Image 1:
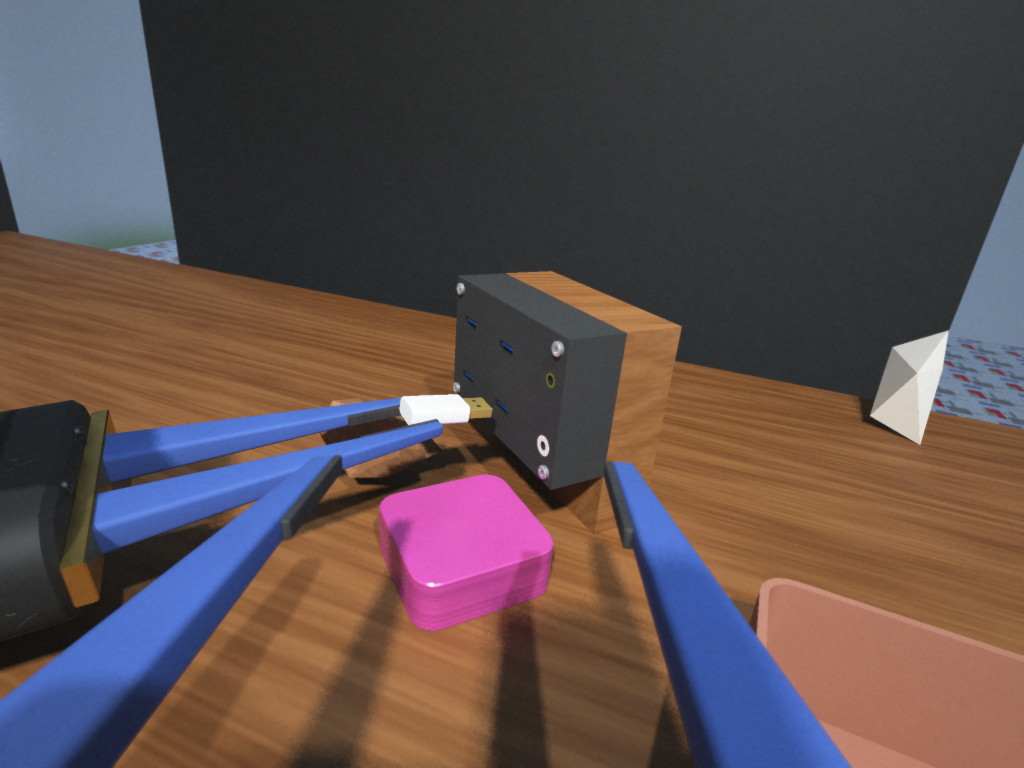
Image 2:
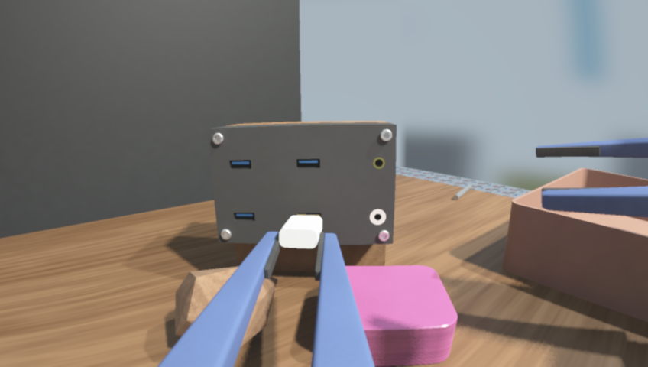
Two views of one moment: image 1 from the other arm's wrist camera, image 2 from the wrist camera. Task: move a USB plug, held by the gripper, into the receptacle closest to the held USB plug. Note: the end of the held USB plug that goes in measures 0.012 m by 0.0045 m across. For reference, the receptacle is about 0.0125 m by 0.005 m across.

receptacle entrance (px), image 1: [501, 408]
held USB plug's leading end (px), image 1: [486, 407]
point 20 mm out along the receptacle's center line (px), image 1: [462, 414]
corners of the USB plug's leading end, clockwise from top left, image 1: [481, 397], [493, 408], [491, 417], [480, 405]
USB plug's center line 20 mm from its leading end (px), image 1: [446, 409]
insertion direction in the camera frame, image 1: [0.87, -0.13, 0.47]
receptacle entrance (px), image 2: [309, 217]
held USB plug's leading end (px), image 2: [308, 218]
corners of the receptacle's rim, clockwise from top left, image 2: [298, 213], [321, 213], [321, 221], [298, 221]
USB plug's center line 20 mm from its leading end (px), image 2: [303, 227]
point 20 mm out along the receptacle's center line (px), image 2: [306, 230]
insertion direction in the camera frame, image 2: [0.05, -0.22, 0.97]
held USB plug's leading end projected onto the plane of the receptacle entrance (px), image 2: [309, 214]
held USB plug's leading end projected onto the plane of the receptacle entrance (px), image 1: [501, 404]
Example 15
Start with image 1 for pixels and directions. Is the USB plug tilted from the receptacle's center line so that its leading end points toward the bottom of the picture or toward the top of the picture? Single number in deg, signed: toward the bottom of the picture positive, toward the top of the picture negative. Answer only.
6
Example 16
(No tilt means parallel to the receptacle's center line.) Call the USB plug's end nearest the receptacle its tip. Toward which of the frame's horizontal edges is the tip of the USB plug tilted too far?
Toward the bottom edge
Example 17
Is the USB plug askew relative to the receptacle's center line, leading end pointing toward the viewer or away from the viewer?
away
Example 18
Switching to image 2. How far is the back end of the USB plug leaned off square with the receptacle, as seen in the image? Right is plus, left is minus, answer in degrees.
-3°
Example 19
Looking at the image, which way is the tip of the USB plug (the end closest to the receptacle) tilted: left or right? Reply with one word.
right
